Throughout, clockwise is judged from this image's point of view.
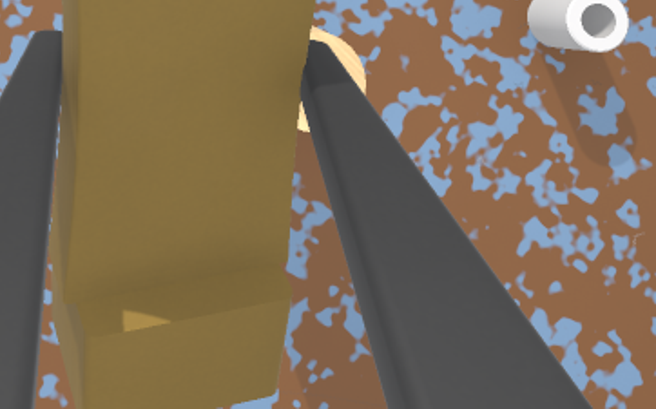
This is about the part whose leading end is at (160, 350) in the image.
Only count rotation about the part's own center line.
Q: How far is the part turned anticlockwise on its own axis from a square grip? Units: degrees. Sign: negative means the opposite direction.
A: +16
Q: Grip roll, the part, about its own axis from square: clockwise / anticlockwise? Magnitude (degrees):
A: Anticlockwise, 16°
